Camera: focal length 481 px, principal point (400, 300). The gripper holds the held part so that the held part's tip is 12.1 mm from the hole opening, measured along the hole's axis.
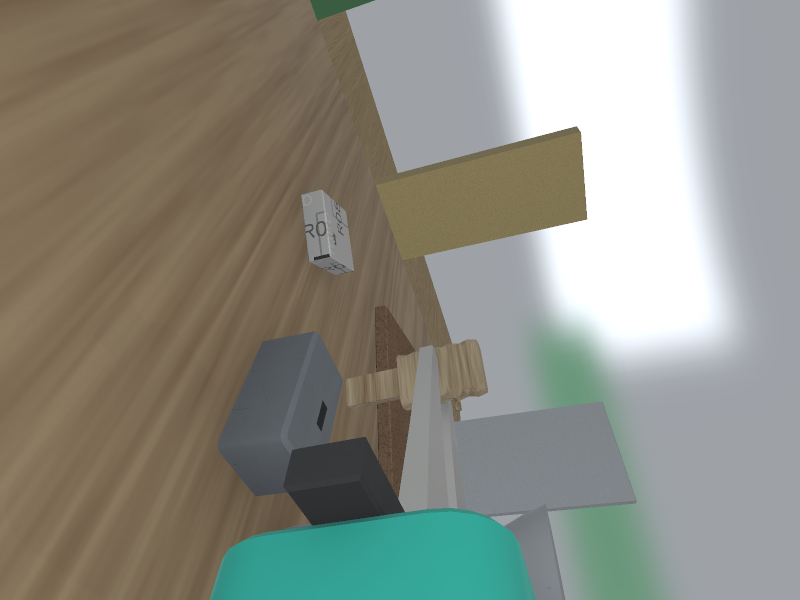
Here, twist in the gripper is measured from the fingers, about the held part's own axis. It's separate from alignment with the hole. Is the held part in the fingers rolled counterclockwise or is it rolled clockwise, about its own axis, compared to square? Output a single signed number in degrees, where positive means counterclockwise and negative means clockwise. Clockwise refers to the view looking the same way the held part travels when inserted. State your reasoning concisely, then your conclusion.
Across its leading end, its midline runs from (348, 381) to (349, 407)
Square in the fingers, that would run from (350, 384) to (346, 404)
So it's rolled about 25° counterclockwise
Answer: 25

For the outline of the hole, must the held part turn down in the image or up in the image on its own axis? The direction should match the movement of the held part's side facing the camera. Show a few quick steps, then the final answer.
Across its leading end, its midline runs from (348, 381) to (349, 407)
Matched to the hole, that would run from (350, 384) to (346, 404)
So it's rolled about 25° down in the image
Answer: Up

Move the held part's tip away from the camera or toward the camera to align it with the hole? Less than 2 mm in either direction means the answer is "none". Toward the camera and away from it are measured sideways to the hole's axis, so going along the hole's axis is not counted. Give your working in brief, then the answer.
Leading end at (348, 394), hole at (322, 415)
Gap along the axis ≈ 12.1 mm
Pushed straight in, it lands at (315, 399)
Its miss has a component of 4.6 px toward the camera
Scale that way ≈ 1.22 px/mm
Offset = 4.6 / 1.22 = 3.8 mm
Answer: Away

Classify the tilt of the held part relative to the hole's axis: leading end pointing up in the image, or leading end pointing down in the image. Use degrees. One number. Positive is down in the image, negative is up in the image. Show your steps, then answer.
Leading end at (348, 394)
30 mm back along its center line: (433, 376)
If it were straight, that would be at (434, 380)
The difference has a component of 4.4 px up in the image
At about 3.15 px/mm, that's 4.4 / 3.15 = 1.4 mm
Its tail end leans asin(1.4 / 30) = 3° that way, so its leading end points down in the image
Answer: 3

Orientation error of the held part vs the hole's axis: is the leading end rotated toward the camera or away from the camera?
Away

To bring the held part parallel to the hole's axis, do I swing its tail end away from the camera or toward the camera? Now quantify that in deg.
Away, 3°

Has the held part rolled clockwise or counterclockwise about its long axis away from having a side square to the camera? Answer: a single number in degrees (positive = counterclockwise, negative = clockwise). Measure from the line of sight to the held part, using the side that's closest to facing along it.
-21

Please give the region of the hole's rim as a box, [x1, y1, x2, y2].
[316, 400, 327, 431]

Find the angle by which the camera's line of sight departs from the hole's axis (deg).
66°
